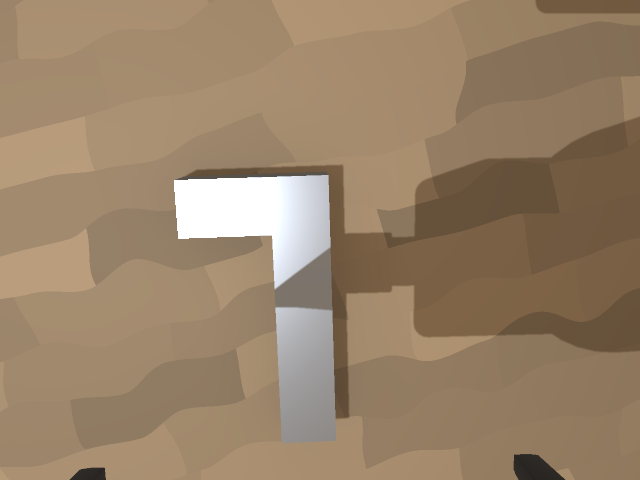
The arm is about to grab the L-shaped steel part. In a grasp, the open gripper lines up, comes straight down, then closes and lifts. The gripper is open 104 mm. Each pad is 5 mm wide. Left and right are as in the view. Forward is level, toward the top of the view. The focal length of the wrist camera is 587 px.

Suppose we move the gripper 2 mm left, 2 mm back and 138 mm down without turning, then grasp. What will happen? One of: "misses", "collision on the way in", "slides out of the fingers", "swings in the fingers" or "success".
success
